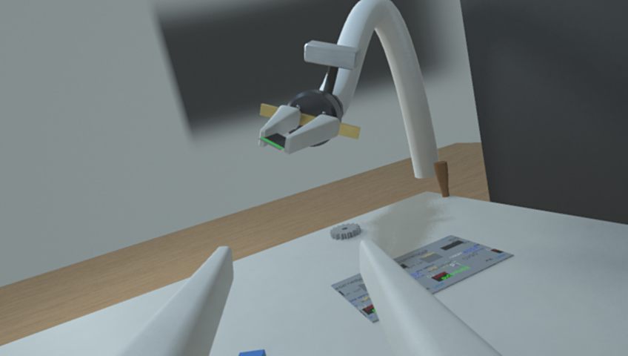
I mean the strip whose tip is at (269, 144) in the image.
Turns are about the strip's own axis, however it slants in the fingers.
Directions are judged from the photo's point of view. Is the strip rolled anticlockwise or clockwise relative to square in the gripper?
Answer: Clockwise
